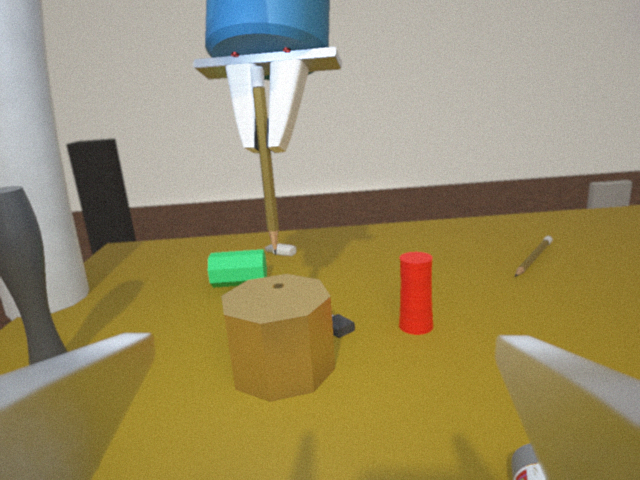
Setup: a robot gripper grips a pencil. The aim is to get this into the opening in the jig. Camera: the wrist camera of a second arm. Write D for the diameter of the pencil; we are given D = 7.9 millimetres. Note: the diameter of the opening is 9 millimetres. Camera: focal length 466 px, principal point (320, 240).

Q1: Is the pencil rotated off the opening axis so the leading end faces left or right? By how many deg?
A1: 0°

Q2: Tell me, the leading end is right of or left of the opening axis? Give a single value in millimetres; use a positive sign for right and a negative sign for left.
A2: 0.4

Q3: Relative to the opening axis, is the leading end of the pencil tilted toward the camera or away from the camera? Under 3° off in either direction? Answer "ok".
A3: ok
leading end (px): (275, 255)
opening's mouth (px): (278, 285)
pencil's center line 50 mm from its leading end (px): (268, 183)
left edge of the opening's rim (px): (271, 286)
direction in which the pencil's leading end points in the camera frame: [0.07, 0.95, 0.31]
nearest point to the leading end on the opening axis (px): (275, 254)
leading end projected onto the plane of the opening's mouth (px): (278, 286)
